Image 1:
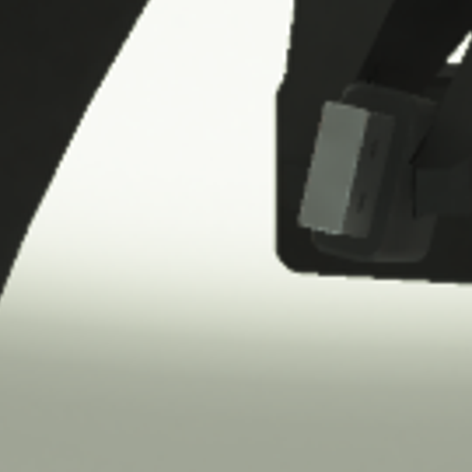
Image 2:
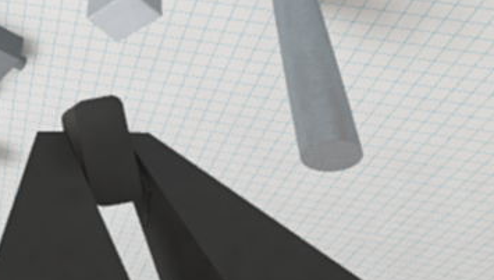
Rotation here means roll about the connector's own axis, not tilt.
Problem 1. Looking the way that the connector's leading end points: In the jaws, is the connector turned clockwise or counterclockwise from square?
counterclockwise

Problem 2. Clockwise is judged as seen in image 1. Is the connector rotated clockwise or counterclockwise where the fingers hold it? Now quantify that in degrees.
clockwise, 10.7°
